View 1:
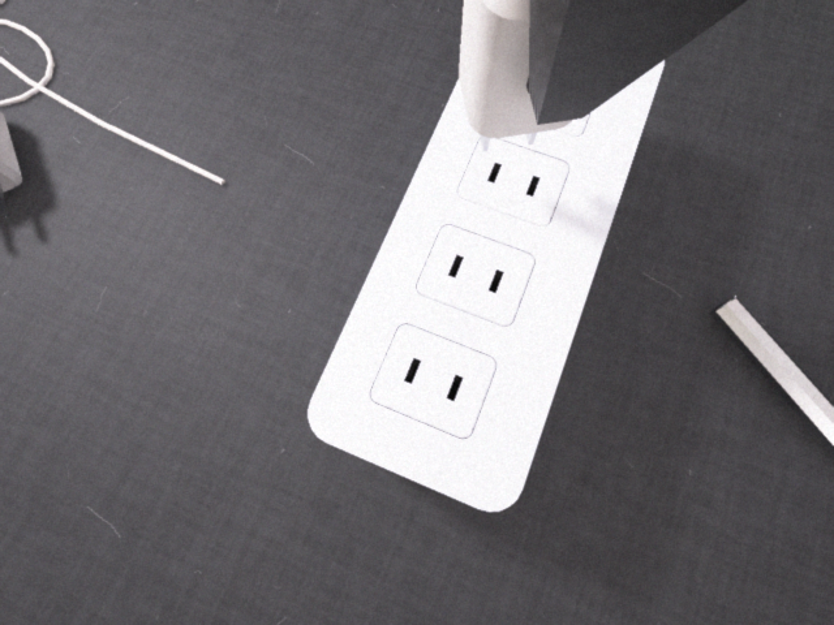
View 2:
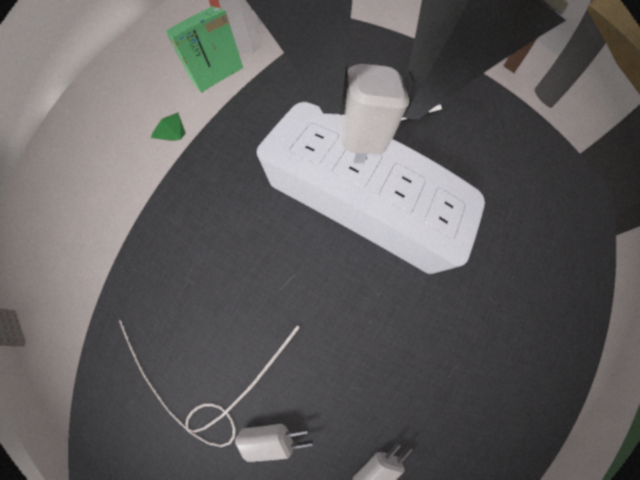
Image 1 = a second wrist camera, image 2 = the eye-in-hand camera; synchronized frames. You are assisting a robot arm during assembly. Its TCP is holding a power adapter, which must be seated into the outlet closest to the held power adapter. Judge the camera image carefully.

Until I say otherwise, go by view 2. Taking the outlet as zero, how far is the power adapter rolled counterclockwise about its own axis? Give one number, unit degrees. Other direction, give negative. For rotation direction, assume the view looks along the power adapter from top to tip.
31
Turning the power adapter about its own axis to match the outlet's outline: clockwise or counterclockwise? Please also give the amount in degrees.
clockwise, 31°
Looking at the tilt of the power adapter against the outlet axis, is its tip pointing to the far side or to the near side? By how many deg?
far side, 1°
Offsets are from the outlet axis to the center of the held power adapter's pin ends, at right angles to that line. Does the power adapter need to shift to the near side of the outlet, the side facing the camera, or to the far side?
far
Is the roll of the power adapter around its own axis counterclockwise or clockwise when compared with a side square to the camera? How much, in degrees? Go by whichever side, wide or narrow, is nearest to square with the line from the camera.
counterclockwise, 18°
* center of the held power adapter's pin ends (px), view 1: [505, 139]
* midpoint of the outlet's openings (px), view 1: [513, 179]
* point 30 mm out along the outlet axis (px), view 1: [534, 116]
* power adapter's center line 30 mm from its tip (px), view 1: [525, 59]
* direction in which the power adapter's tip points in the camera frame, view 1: [0.04, 0.22, 0.97]
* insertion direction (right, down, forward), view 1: [0.02, 0.26, 0.96]
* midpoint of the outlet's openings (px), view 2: [358, 162]
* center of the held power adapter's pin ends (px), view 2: [357, 153]
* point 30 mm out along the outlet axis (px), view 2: [364, 134]
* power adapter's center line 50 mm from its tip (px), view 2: [376, 91]
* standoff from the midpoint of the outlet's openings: 17.8 mm
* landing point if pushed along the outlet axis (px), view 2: [354, 168]
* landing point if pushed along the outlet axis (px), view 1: [496, 173]
